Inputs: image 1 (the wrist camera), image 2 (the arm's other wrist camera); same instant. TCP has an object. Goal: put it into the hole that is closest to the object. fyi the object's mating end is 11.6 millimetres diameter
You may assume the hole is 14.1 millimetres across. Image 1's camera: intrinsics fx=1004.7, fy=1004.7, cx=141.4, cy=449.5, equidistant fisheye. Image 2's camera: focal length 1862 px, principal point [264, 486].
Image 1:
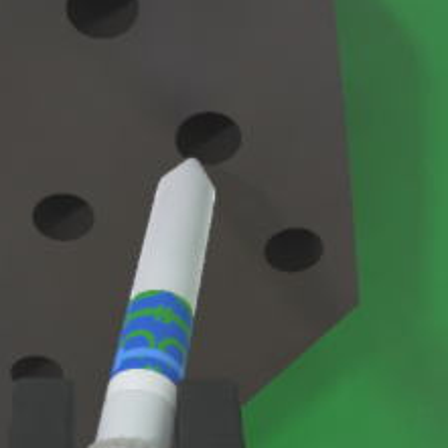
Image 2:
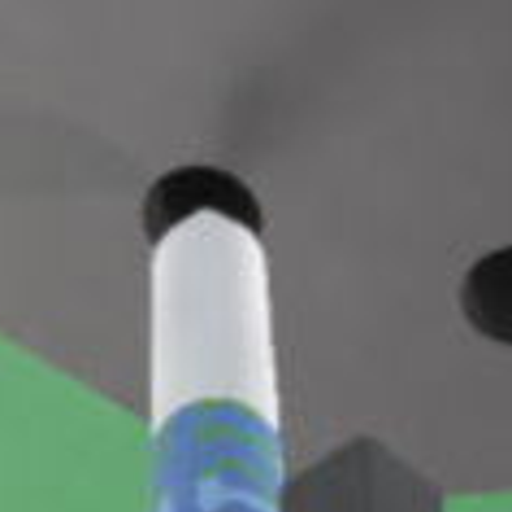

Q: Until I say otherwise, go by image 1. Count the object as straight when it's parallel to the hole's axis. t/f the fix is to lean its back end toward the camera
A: false
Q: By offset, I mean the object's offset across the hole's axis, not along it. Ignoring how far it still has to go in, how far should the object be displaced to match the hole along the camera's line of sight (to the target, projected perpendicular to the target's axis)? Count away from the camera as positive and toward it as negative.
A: -1 mm
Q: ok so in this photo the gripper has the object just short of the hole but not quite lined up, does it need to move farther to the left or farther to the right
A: farther to the right
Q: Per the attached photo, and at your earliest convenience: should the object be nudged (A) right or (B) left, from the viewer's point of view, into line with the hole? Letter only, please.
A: A
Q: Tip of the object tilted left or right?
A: Right
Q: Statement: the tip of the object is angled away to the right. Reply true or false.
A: true
